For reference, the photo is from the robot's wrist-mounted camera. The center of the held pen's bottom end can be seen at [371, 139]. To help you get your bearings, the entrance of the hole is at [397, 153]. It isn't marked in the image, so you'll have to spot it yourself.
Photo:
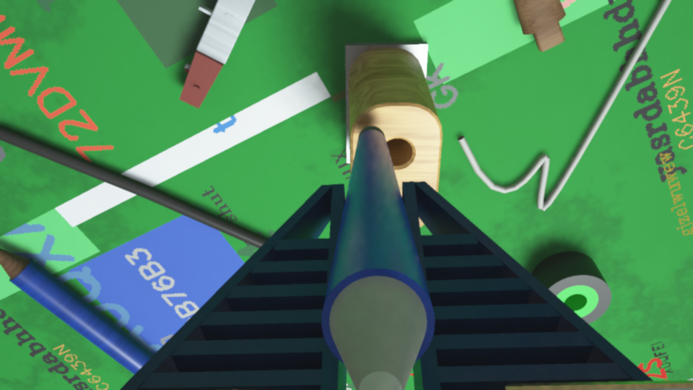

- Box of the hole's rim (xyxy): [381, 139, 412, 167]
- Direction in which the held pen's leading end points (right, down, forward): [0.04, -0.19, 0.98]
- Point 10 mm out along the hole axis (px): [399, 170]
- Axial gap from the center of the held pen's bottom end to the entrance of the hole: 0.0045 m
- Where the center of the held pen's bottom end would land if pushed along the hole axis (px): [370, 132]
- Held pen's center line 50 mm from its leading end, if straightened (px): [381, 241]
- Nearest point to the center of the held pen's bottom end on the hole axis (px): [398, 160]
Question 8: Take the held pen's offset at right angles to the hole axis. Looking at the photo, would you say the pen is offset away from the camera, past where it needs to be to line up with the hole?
No
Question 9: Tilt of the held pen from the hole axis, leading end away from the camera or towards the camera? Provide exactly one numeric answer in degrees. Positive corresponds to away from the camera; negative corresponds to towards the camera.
21
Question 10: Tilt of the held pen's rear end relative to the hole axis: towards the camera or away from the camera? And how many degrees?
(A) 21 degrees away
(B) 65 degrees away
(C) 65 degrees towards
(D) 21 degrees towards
D
